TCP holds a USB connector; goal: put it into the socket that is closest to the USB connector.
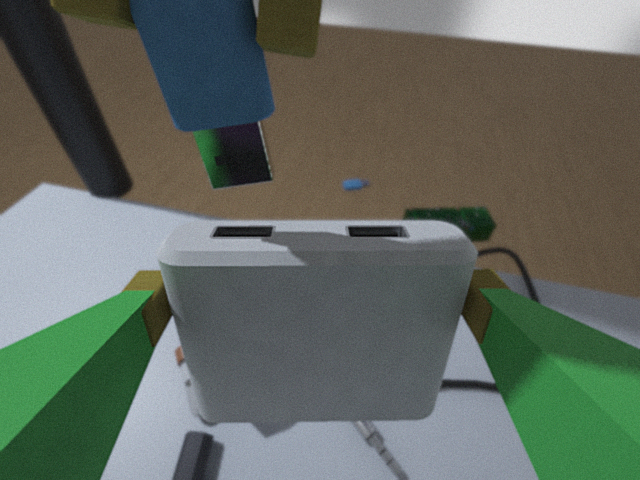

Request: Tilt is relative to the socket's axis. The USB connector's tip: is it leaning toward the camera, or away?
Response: away
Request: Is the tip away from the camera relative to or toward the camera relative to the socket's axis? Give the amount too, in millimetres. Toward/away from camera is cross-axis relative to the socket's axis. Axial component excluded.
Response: 0 mm
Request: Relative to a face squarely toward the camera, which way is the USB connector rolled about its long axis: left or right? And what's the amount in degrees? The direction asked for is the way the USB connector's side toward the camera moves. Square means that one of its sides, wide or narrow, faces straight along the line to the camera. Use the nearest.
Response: Left, 14.6 degrees
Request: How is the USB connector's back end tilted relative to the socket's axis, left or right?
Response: Left
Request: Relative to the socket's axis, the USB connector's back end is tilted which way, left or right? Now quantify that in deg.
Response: Left, 9.5 degrees
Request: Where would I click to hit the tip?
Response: (244, 180)
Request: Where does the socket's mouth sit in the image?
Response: (243, 231)
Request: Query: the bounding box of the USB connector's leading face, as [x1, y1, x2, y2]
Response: [212, 171, 274, 190]
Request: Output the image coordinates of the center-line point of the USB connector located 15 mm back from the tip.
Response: (221, 102)
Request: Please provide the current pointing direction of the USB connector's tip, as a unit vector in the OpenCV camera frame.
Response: [0.13, 0.80, 0.59]
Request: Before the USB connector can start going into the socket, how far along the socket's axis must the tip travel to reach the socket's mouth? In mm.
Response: 11 mm
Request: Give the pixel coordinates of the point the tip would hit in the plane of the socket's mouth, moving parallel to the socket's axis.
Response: (249, 231)
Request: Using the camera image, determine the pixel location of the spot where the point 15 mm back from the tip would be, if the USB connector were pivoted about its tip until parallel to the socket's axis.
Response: (235, 99)
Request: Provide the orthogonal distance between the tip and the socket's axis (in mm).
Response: 1 mm
